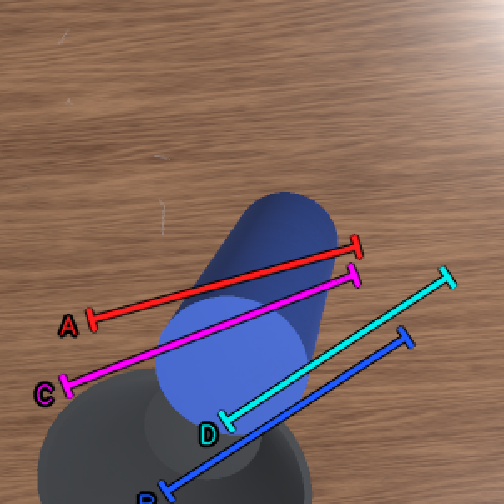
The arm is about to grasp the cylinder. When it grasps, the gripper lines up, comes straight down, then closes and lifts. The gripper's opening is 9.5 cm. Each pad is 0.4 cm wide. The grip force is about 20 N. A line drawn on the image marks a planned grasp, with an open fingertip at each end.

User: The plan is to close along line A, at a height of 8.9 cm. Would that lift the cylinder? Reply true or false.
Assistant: false
